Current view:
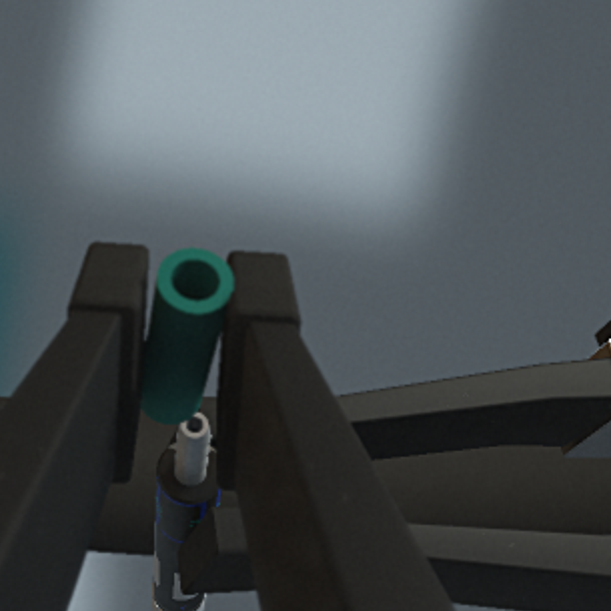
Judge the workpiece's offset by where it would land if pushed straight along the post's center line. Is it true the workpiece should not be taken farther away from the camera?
No
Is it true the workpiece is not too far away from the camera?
Yes
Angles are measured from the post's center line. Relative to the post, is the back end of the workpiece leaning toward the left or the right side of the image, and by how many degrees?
Toward the right side, 5 degrees
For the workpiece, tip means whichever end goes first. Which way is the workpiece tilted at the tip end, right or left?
Left
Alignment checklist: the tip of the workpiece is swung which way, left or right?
left
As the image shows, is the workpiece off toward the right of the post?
No
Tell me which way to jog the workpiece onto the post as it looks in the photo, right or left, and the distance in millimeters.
Right, 5 millimeters
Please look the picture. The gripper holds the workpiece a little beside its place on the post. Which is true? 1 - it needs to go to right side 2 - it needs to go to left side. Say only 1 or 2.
1
